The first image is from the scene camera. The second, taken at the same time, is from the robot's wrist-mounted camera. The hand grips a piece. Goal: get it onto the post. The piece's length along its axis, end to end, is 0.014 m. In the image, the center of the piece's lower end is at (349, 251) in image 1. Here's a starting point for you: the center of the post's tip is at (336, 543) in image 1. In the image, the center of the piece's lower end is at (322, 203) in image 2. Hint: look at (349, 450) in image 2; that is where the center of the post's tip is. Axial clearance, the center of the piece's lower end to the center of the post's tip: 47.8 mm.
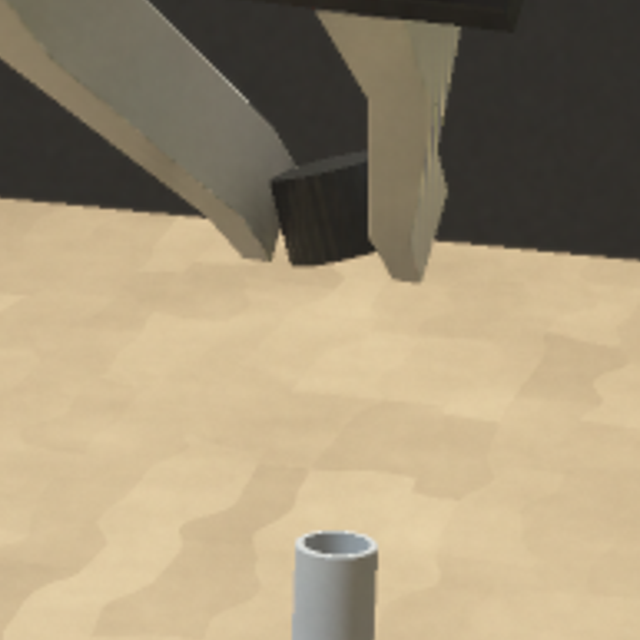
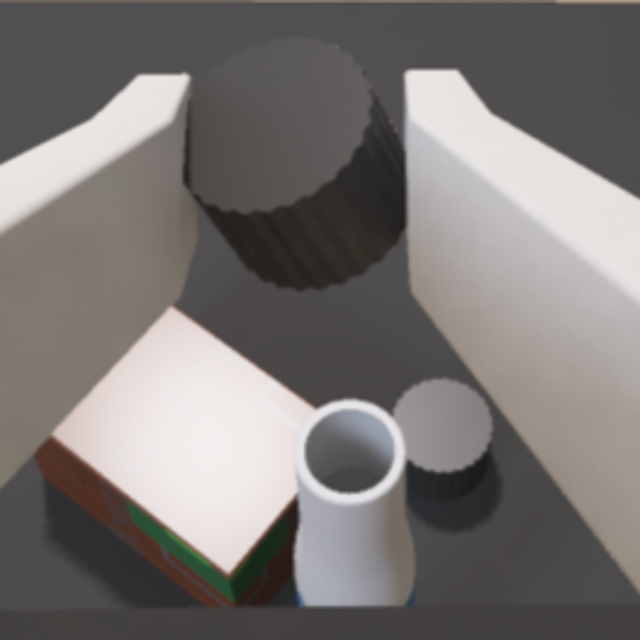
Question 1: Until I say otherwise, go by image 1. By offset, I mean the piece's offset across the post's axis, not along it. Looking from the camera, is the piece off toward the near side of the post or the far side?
Far side
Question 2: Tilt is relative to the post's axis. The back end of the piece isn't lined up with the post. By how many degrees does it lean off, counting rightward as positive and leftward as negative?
-16°
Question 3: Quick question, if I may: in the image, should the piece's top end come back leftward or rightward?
It should come back 16° rightward.
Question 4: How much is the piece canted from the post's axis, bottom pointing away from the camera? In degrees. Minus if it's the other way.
-7
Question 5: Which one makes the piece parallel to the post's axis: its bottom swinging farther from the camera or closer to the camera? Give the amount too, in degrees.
farther, 7 degrees
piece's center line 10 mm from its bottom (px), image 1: (334, 190)
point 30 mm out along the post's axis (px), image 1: (344, 366)
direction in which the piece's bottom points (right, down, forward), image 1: [0.22, 0.95, 0.21]
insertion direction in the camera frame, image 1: [-0.07, 0.95, 0.31]
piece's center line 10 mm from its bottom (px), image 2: (286, 147)
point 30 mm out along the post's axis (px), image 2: (343, 331)
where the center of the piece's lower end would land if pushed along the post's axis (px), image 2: (335, 417)
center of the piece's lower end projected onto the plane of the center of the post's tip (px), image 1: (337, 534)
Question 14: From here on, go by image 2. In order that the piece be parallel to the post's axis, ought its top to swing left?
no
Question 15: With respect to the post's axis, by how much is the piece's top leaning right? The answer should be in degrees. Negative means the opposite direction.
-17
